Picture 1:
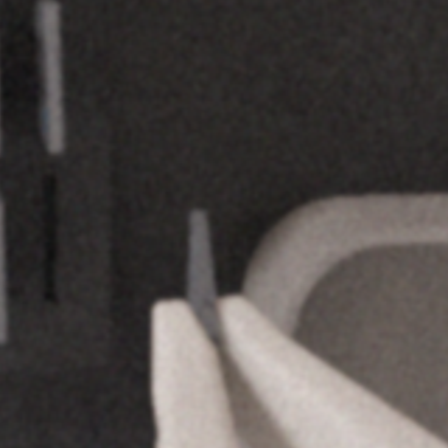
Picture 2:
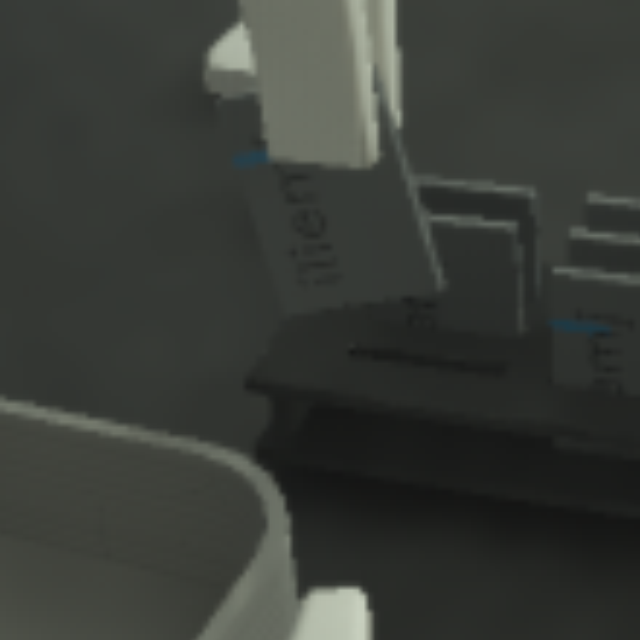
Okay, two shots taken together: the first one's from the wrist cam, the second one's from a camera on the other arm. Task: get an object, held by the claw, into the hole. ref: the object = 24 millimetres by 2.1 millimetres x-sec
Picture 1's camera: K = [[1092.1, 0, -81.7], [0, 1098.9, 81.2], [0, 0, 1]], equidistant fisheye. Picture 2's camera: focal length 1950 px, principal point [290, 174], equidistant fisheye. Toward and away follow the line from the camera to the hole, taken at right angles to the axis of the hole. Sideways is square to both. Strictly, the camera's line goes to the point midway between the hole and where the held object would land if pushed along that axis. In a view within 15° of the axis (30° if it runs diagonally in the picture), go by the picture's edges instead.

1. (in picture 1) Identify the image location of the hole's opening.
[50, 241]

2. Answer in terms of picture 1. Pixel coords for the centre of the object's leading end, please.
[195, 274]

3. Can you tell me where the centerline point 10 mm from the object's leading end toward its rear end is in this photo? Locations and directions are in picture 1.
[198, 310]

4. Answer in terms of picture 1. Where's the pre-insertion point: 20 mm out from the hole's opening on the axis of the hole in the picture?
[60, 273]

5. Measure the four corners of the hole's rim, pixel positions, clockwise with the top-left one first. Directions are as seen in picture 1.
[41, 176], [55, 175], [59, 304], [45, 305]

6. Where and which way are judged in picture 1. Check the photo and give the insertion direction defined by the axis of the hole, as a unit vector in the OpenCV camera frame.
[0.03, -0.13, 0.99]

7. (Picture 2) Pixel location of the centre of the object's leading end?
[364, 302]

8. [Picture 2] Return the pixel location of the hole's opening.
[426, 360]

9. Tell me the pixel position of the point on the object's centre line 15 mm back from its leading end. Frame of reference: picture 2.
[332, 201]

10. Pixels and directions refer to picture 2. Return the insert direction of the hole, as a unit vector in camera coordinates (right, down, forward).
[0.10, 0.87, 0.49]

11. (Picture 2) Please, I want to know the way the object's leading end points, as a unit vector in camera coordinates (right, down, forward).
[0.30, 0.92, 0.24]

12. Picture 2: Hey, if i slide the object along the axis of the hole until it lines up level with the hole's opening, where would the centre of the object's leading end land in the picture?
[378, 445]

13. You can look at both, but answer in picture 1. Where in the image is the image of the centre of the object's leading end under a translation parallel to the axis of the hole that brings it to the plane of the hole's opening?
[167, 234]

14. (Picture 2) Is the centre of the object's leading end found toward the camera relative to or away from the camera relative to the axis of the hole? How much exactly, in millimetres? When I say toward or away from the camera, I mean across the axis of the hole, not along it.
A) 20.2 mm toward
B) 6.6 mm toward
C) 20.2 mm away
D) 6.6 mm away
A

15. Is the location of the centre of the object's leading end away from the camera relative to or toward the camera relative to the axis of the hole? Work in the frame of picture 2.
Toward

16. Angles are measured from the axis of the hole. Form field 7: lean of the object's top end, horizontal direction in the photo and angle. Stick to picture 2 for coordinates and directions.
Left, 12°

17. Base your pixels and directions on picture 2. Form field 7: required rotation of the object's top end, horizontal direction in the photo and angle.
Right, 12°

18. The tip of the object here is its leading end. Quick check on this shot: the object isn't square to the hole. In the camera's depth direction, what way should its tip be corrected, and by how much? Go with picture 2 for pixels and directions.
Away from the camera, 15°

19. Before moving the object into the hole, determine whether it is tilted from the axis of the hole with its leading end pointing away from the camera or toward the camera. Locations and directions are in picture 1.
Toward

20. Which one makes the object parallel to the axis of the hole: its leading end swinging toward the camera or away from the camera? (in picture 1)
Away

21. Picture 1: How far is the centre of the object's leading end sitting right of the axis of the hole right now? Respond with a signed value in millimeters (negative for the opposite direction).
19.6

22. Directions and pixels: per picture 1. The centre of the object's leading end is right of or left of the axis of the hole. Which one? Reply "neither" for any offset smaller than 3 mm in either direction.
Right
